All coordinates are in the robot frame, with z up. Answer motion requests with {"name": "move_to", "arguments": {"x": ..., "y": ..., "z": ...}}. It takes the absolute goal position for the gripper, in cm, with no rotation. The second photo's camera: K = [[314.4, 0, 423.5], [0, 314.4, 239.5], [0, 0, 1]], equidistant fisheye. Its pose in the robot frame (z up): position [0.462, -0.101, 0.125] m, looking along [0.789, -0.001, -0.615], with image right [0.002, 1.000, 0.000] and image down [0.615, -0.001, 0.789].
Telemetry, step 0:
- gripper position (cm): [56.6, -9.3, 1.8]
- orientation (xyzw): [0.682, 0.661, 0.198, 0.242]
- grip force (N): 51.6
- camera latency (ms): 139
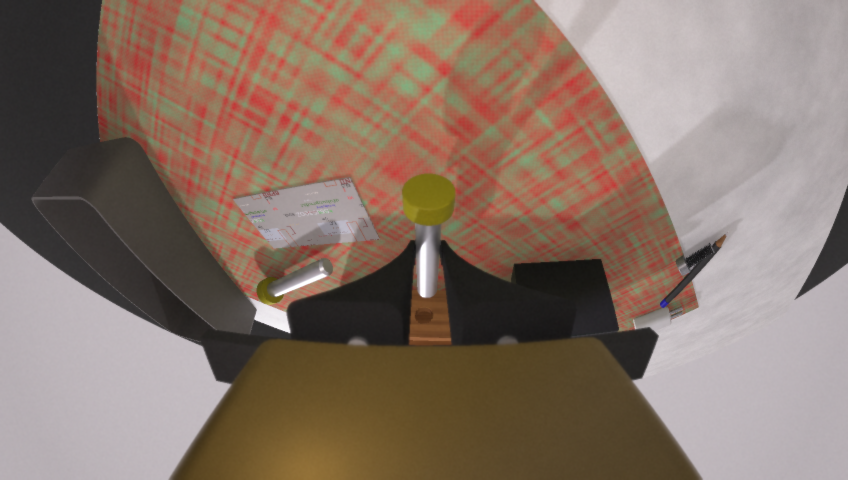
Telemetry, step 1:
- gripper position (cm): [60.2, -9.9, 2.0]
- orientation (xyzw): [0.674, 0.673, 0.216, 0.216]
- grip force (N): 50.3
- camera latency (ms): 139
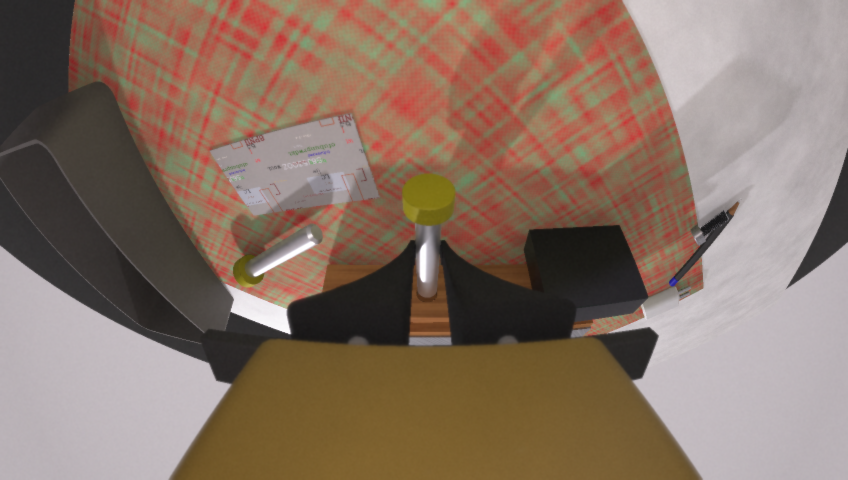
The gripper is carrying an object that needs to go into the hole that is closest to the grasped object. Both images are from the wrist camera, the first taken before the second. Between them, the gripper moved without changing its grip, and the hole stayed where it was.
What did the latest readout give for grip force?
50.3 N
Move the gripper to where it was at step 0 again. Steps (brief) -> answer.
Now at [60.2, -9.9, 2.0]
Move by [-3.6, 0.6, -0.2]
x: 60.2 - 3.6 = 56.6
y: -9.9 + 0.6 = -9.3
z: 2.0 - 0.2 = 1.8
So: {"name": "move_to", "arguments": {"x": 56.6, "y": -9.3, "z": 1.8}}
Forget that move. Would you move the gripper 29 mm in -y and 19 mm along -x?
{"name": "move_to", "arguments": {"x": 58.3, "y": -12.8, "z": 2.0}}
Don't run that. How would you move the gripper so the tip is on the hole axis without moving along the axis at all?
{"name": "move_to", "arguments": {"x": 60.2, "y": -9.9, "z": 2.0}}
